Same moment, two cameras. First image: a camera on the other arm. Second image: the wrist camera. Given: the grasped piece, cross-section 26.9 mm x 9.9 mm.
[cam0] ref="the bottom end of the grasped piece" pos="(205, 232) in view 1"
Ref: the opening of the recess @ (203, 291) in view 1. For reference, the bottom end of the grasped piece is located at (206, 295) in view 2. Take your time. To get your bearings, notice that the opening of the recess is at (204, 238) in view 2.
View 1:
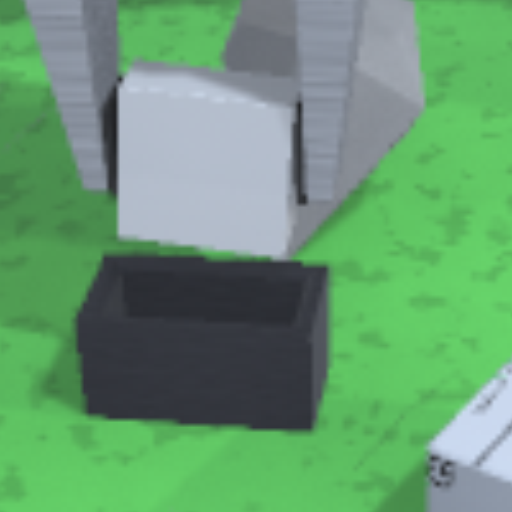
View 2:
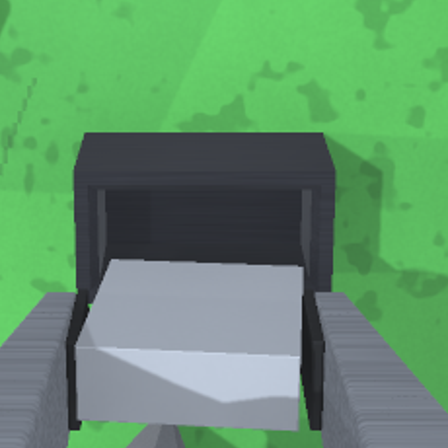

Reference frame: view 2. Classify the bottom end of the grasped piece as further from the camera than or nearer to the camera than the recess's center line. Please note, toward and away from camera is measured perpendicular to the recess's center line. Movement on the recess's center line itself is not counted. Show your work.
View 2: leading end at (206, 295), recess at (204, 238)
View 1: leading end at (205, 232), recess at (203, 291)
Let g be the gap along the axis, d the offset away from view 2's camera, and s the offset to the right in view 2
s ≈ 0.2 mm
In view 2 it looks 7.9 mm out along the axis: 0.37 g + 0.93 d = 7.9
In view 1 it looks 9.5 mm out along the axis: 0.84 g + 0.53 d + 0.11 s = 9.5
Solving: g = 7.9 mm, d = 5.3 mm
=> Further

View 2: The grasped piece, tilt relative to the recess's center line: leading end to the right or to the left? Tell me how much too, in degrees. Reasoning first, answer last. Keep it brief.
Leading end at (206, 295)
20 mm back along its center line: (192, 361)
If it were straight, that would be at (208, 361)
The difference has a component of 15.4 px to the left
At about 7.99 px/mm, that's 15.4 / 7.99 = 1.9 mm
Its tail end leans asin(1.9 / 20) = 5° that way, so its leading end points to the right
=> Right, 5°
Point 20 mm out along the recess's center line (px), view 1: (196, 183)
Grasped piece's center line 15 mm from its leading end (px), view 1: (209, 151)
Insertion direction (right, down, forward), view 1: [0.04, 0.80, 0.60]
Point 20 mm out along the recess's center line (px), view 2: (205, 296)
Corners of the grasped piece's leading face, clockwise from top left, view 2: (111, 258), (303, 266), (301, 331), (113, 323)
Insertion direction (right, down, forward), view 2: [0.00, -0.28, 0.96]
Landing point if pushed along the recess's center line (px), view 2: (206, 272)
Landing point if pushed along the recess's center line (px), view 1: (208, 274)

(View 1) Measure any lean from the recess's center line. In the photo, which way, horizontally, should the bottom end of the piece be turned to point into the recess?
Right

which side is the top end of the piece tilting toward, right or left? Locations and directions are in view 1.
right
